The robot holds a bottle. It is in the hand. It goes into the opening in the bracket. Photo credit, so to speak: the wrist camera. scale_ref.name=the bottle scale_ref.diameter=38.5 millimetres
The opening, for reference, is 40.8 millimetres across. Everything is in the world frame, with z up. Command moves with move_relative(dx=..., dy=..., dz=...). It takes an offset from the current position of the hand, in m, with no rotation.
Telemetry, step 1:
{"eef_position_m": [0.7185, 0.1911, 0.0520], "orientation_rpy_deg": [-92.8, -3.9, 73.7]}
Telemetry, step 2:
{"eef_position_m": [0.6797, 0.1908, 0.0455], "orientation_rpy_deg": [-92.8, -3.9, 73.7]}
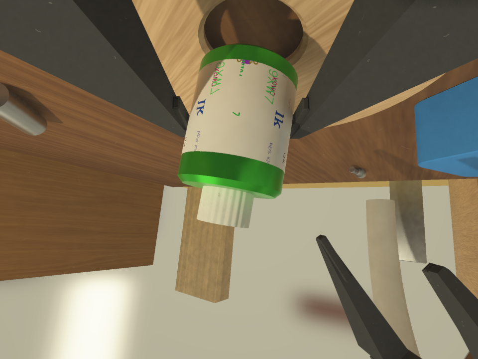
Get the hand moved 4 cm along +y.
move_relative(dx=0.0000, dy=0.0400, dz=0.0000)

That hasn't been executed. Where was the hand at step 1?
[0.7185, 0.1911, 0.0520]

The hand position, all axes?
[0.6797, 0.1908, 0.0455]

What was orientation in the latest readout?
[-92.8, -3.9, 73.7]
